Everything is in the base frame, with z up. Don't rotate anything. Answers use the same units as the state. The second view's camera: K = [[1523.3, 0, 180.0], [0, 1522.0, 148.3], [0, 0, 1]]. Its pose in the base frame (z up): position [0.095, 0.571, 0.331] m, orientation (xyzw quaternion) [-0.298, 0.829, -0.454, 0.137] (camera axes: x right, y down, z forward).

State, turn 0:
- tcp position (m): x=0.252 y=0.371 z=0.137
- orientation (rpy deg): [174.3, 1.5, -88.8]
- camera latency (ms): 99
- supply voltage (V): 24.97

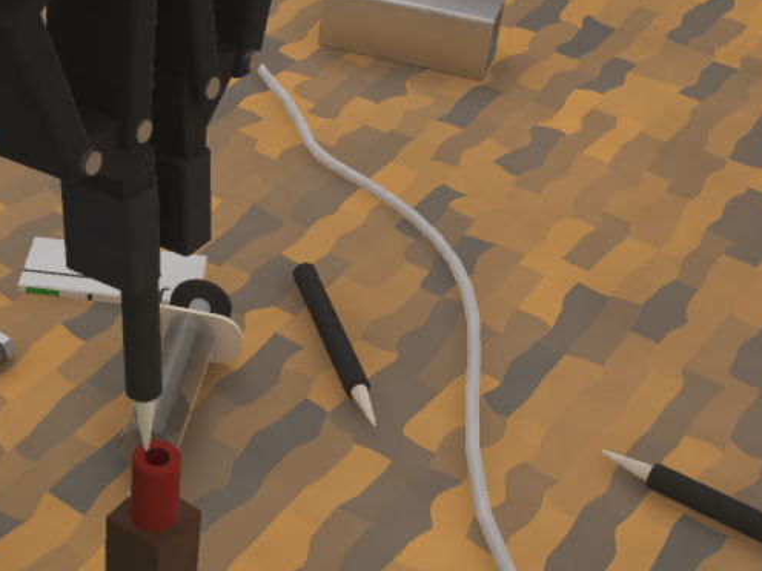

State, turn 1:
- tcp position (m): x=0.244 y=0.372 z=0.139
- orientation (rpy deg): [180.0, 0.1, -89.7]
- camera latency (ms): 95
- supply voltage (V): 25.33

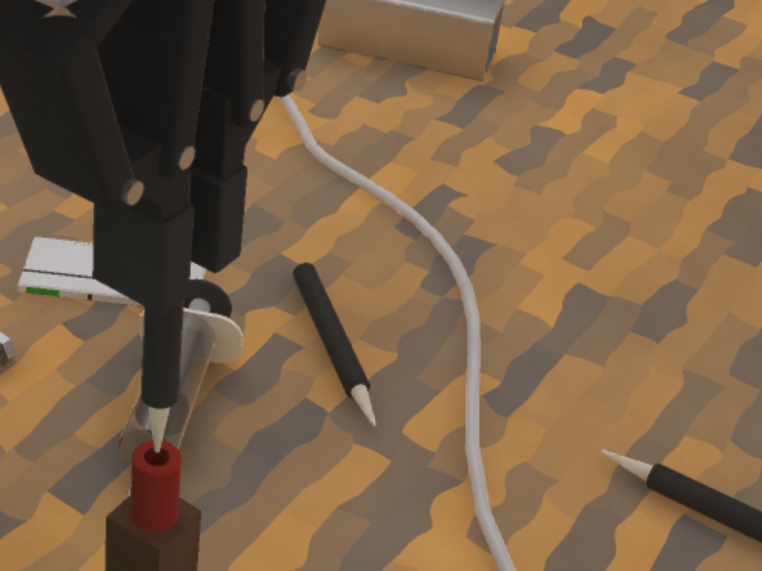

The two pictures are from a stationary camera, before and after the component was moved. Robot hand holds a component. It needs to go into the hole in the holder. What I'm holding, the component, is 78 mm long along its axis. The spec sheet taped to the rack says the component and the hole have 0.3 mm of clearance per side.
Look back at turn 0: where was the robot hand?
x=0.252 y=0.371 z=0.137

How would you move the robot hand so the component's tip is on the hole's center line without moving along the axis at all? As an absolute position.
x=0.244 y=0.372 z=0.139
